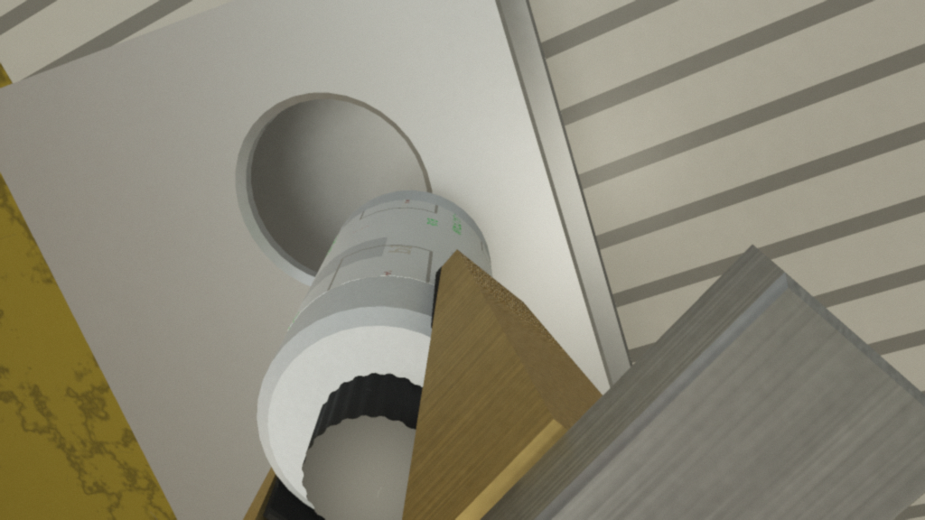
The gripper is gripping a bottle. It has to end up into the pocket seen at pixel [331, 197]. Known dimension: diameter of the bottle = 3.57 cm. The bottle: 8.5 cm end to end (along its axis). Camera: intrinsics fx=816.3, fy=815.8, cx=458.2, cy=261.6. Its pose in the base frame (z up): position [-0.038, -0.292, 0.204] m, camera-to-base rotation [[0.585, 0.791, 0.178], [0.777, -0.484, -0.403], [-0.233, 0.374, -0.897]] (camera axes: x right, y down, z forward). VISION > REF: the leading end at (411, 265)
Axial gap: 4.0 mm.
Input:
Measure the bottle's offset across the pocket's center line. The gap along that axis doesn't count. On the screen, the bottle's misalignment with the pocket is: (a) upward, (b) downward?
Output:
(b) downward
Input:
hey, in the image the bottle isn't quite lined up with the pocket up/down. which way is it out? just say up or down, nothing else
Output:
down
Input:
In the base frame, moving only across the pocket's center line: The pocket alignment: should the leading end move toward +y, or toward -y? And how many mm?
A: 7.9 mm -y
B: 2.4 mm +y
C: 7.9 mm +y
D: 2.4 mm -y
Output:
A
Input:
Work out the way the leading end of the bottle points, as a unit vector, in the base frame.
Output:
[-0.07, -0.23, -0.97]
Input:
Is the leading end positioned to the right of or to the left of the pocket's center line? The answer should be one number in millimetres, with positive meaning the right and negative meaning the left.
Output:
19.9
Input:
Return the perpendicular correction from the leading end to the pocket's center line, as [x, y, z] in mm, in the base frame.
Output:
[-22.6, -7.9, 0.0]
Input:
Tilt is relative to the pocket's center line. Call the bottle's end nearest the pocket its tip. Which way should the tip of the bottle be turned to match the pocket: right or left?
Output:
Right
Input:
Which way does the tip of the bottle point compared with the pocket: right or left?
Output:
Left
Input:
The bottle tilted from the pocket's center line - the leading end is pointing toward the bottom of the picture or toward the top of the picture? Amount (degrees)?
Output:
5° down
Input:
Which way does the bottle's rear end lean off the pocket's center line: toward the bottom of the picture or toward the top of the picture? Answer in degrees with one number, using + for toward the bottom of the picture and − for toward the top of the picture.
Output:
-5
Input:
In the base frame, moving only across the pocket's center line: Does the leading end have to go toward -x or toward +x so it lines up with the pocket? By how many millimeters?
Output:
22.6 mm -x
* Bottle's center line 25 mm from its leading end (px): (404, 305)
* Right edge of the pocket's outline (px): (425, 205)
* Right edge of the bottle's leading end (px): (481, 266)
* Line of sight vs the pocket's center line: 29°
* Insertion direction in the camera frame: [0.23, -0.37, 0.90]
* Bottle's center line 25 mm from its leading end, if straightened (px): (375, 313)
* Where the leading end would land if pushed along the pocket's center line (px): (416, 258)
